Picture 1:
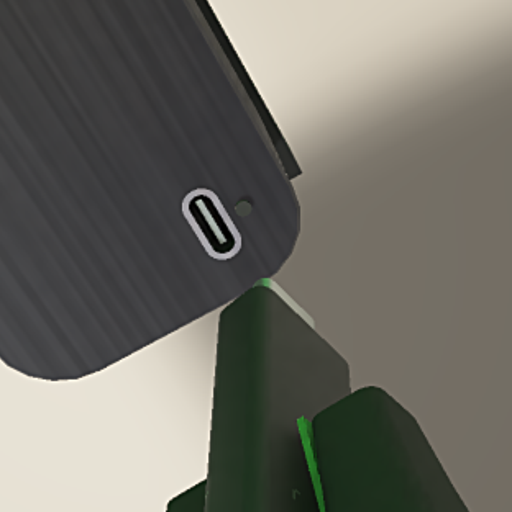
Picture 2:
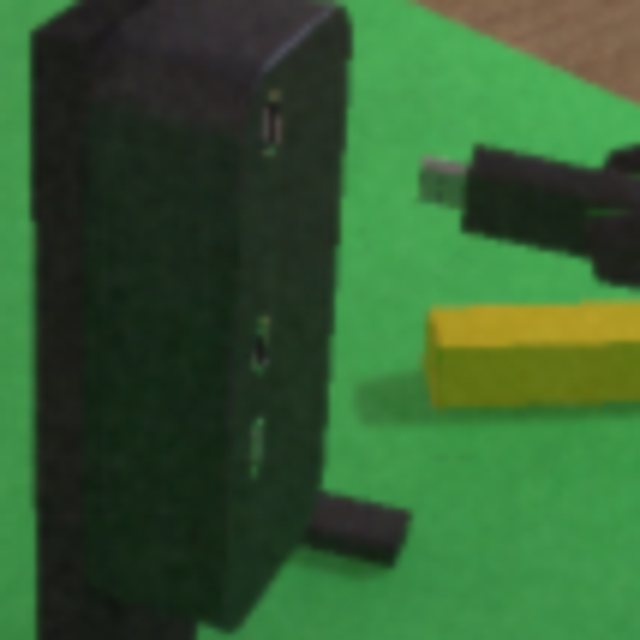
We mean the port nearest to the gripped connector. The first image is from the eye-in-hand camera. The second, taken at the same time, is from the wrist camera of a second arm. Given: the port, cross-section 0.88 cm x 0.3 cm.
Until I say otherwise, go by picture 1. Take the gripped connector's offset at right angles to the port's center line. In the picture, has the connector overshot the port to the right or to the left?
It has overshot to the right.

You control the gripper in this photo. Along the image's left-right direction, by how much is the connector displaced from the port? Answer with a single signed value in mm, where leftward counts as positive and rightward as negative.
-4.6 mm

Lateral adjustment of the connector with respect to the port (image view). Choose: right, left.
Left

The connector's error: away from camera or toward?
Toward the camera.

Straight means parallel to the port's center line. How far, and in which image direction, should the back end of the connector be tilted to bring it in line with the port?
10° to the right

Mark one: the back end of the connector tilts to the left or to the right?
left

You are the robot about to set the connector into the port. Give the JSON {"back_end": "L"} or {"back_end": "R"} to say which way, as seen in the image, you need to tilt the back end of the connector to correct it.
{"back_end": "R"}

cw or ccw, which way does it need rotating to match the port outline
cw
